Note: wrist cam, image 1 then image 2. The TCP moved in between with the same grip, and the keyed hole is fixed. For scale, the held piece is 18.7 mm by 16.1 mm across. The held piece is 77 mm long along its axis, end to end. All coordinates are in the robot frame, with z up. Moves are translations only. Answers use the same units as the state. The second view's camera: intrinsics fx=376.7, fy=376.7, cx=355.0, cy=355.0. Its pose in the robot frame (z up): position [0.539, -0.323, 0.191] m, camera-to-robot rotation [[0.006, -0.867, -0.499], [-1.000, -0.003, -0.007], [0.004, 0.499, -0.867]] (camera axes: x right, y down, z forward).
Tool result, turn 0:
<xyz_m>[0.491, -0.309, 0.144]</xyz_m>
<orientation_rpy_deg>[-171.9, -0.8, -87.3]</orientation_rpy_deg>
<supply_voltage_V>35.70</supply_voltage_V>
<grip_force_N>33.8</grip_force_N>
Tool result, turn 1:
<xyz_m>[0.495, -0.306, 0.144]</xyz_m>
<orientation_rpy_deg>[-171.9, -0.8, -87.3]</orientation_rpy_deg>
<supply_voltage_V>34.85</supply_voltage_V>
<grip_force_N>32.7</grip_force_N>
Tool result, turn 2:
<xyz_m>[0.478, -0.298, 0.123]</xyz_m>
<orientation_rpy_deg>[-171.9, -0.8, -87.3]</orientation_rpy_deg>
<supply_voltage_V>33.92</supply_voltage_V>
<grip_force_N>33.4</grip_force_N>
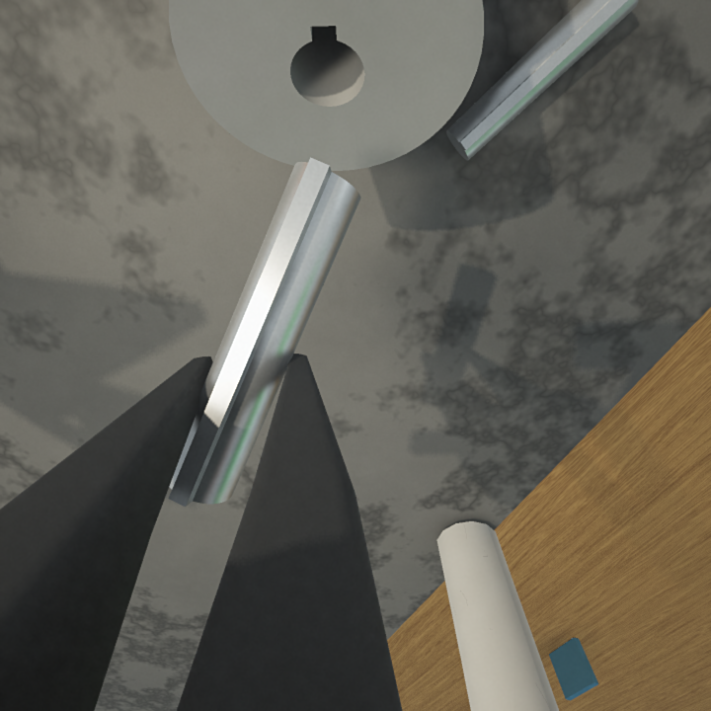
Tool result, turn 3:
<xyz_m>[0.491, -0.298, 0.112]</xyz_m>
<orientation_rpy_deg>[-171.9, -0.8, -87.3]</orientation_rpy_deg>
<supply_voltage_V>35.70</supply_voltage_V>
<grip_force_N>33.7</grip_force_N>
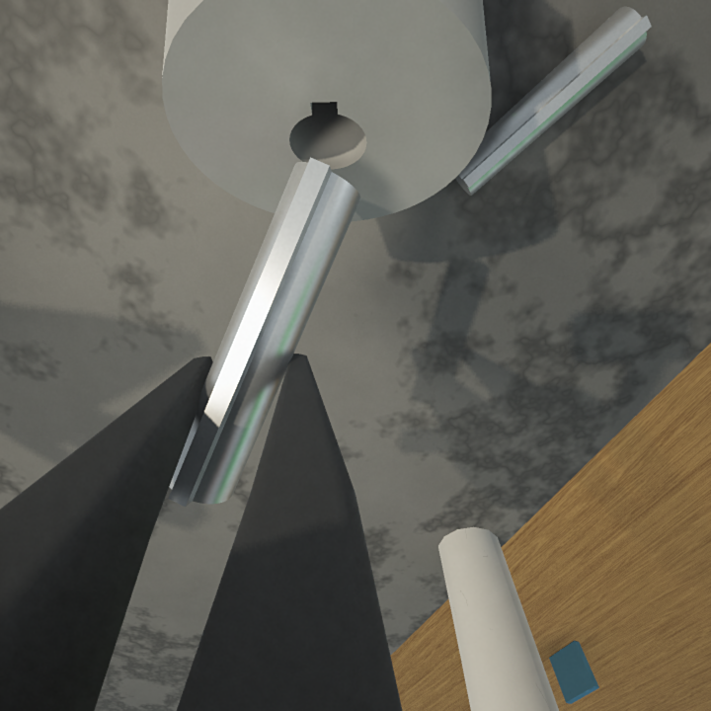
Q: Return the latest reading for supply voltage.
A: 35.70 V
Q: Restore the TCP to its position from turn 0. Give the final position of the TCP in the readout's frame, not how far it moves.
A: [0.491, -0.309, 0.144]
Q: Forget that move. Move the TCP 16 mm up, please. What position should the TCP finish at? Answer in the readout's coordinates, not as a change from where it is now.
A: [0.491, -0.298, 0.128]
